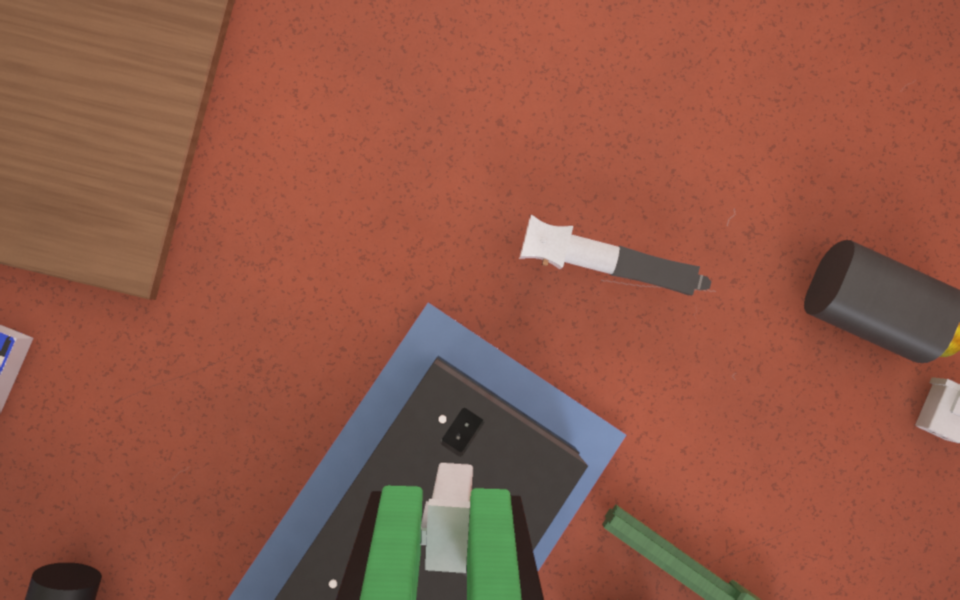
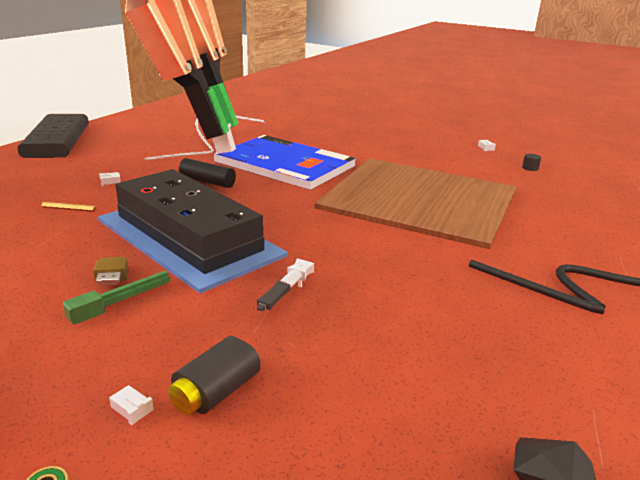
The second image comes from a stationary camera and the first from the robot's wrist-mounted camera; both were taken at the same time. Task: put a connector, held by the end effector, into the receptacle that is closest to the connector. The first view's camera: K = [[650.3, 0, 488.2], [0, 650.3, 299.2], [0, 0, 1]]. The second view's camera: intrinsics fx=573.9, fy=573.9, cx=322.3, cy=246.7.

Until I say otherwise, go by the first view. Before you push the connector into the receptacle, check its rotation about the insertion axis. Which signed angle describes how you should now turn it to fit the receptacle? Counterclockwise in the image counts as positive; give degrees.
-30°

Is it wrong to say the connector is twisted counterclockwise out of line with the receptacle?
No
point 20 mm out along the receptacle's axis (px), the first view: (461, 445)
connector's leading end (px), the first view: (454, 489)
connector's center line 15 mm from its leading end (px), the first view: (448, 533)
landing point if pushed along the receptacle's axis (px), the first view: (458, 445)
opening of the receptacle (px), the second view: (233, 216)
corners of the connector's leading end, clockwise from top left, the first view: (439, 462), (473, 464), (469, 515), (436, 513)
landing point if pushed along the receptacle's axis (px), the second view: (229, 215)

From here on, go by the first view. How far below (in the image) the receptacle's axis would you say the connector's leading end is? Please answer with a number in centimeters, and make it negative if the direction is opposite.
0.36

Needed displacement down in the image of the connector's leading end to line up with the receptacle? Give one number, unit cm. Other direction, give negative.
-0.36
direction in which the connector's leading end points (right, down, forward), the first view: [0.03, -0.24, 0.97]
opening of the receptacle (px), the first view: (462, 432)

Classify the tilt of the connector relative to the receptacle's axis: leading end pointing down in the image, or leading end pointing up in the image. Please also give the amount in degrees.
up, 16°

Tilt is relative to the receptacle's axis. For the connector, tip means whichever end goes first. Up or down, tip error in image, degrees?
Up 16°
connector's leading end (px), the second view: (226, 151)
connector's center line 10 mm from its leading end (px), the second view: (222, 136)

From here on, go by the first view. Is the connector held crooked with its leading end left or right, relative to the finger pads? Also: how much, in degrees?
right, 4°
